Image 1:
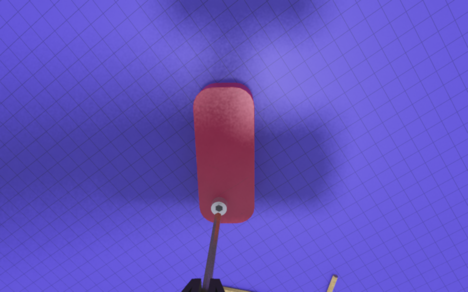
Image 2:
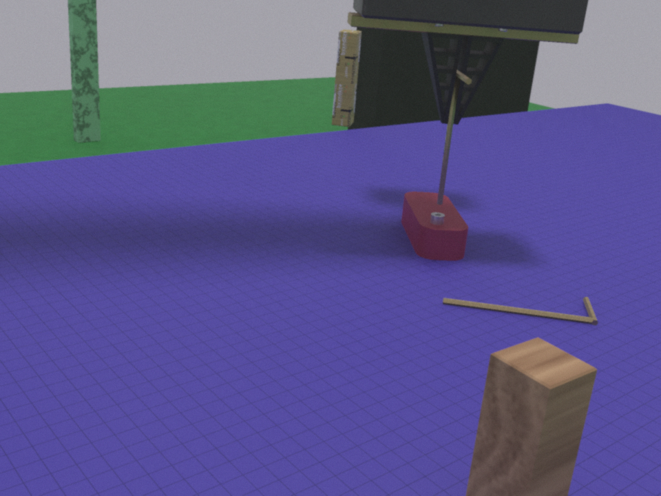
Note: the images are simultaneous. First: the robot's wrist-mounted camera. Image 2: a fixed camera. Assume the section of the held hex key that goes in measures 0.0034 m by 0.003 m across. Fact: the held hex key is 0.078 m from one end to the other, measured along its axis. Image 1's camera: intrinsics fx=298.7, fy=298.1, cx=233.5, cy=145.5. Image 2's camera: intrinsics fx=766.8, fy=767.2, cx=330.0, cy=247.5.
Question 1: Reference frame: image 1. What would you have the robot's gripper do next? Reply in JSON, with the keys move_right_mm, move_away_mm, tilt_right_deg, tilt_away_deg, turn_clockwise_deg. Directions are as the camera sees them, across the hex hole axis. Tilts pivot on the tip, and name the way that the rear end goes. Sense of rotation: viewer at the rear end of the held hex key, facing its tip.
{"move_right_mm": -0.1, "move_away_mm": 0.1, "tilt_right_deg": 0, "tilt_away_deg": 0, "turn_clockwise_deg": 0}
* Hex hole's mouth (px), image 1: x=218, y=208
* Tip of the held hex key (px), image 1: x=218, y=215
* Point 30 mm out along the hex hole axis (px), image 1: x=213, y=245
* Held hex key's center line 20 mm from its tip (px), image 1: x=214, y=239
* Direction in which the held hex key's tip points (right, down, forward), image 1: [0.03, -0.31, 0.95]
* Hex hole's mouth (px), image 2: x=437, y=214
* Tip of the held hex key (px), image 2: x=439, y=204
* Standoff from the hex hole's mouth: 6 mm
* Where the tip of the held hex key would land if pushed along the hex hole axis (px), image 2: x=438, y=214
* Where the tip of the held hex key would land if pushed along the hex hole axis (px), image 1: x=219, y=208
